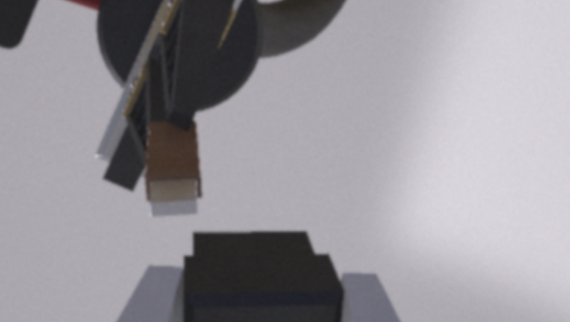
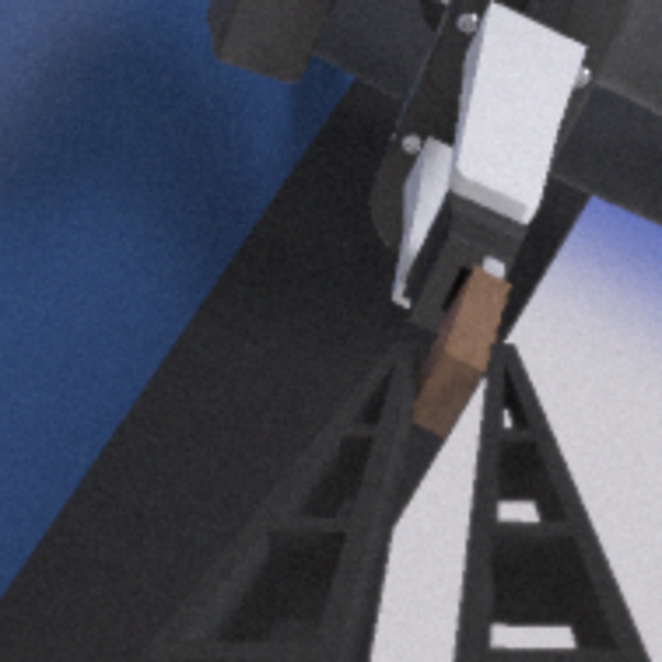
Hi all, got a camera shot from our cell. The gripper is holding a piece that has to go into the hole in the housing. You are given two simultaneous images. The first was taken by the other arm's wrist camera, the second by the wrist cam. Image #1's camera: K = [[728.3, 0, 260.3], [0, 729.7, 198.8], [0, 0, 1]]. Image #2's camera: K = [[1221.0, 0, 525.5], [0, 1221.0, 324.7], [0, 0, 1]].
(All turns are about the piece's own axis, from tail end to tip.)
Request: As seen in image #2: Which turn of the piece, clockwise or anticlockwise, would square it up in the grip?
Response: anticlockwise
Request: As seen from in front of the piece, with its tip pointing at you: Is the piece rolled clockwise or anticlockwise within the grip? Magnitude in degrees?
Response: 29 deg anticlockwise
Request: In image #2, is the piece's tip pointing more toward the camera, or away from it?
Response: away
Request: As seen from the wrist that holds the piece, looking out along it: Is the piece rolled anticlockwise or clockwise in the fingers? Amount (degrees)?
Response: 29 deg clockwise
